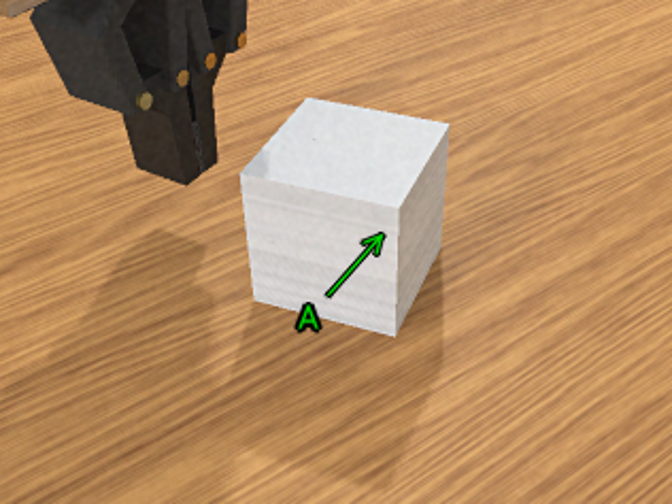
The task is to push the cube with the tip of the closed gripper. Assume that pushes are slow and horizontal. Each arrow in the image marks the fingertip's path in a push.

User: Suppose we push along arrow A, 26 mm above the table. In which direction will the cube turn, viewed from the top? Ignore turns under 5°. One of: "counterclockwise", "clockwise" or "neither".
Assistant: counterclockwise
